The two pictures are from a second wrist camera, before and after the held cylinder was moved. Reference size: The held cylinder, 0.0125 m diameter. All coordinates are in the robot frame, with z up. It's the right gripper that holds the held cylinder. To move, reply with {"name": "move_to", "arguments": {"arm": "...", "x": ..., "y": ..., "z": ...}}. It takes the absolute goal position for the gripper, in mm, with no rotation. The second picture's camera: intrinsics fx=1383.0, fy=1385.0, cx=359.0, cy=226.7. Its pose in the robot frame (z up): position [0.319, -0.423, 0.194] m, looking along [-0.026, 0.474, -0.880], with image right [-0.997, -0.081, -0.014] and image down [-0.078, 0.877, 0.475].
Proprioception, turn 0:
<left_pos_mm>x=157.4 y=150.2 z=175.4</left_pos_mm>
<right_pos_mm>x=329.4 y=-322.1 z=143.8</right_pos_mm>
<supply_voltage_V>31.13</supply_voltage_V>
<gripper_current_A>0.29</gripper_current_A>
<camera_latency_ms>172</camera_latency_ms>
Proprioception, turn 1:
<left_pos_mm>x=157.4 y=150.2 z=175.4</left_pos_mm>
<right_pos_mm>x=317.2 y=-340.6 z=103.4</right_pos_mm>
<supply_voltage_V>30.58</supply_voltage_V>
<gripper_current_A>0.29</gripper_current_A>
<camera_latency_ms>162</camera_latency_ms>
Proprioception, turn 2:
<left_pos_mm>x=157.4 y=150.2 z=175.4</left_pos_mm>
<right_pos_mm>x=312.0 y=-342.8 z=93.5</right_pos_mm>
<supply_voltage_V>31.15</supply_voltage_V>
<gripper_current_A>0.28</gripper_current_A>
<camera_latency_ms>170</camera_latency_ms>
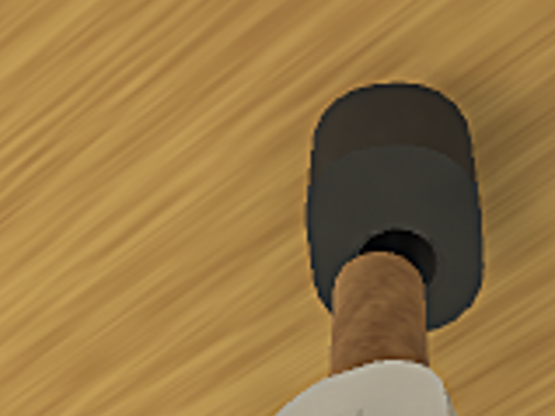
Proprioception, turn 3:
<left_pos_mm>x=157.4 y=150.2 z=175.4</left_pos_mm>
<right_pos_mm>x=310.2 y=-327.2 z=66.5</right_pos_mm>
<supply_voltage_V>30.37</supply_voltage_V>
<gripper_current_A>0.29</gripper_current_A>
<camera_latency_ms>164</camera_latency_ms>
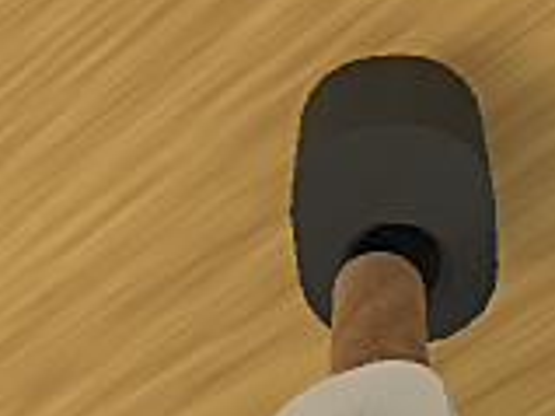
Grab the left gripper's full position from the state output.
x=157.4 y=150.2 z=175.4
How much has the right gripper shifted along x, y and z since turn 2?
x=-1.8 y=15.6 z=-27.0
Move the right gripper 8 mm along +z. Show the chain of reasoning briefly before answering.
Now at x=310.2 y=-327.2 z=66.5
Move by x=0.0 y=0.0 z=8.0
x: 310.2 + 0.0 = 310.2
y: -327.2 + 0.0 = -327.2
z: 66.5 + 8.0 = 74.5
Answer: {"name": "move_to", "arguments": {"arm": "right", "x": 310.2, "y": -327.2, "z": 74.5}}
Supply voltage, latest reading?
30.37 V
